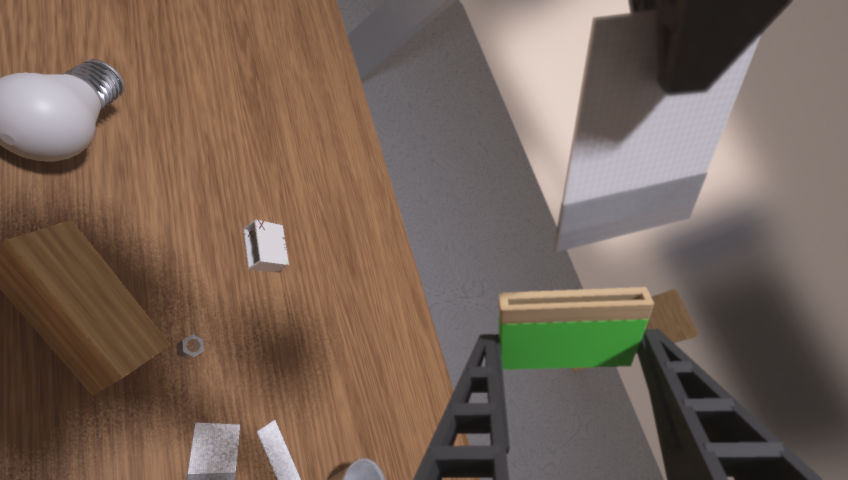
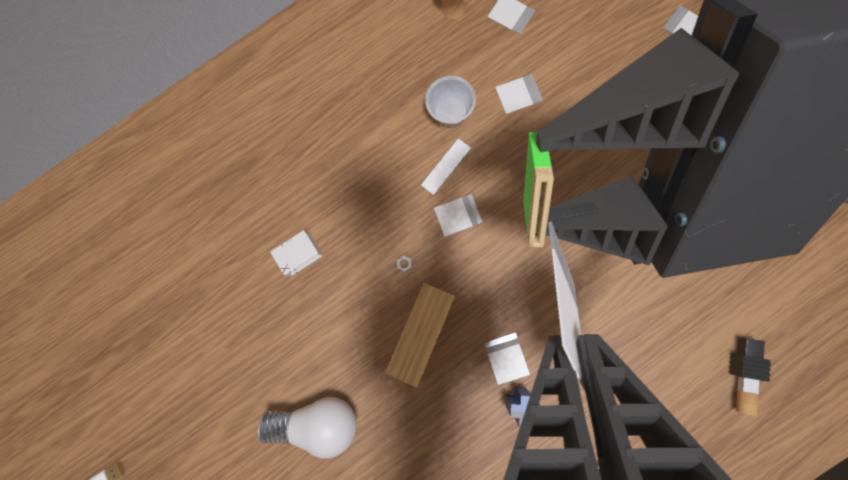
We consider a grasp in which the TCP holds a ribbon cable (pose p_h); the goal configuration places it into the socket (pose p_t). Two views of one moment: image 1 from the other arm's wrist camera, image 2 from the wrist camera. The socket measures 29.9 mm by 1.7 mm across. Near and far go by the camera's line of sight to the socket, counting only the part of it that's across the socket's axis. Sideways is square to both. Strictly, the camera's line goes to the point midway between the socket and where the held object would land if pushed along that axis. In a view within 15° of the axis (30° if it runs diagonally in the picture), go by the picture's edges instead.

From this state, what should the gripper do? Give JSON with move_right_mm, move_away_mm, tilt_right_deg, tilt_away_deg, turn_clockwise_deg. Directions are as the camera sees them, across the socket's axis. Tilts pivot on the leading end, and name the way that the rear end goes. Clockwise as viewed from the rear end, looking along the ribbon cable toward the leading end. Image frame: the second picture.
{"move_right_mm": -4.7, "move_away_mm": 4.8, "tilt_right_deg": 2, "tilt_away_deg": 3, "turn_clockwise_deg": 20}
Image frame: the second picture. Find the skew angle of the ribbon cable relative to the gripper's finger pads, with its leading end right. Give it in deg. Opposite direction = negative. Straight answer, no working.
5
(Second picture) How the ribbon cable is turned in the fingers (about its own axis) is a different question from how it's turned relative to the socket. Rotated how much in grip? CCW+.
+19°
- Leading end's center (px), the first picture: (623, 233)
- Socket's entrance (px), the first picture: (574, 298)
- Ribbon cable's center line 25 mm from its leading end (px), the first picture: (662, 100)
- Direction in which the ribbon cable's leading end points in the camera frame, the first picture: [0.04, 0.79, 0.61]
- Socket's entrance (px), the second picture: (540, 215)
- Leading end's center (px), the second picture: (562, 255)
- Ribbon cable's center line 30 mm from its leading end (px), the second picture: (574, 346)
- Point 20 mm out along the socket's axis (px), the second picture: (547, 262)
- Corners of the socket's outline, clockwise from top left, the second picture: (541, 182), (547, 182), (538, 243), (534, 244)
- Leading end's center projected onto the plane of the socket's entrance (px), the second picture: (552, 203)
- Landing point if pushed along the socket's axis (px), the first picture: (604, 309)
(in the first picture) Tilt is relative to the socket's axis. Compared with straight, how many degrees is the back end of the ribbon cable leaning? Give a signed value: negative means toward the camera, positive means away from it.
+3°
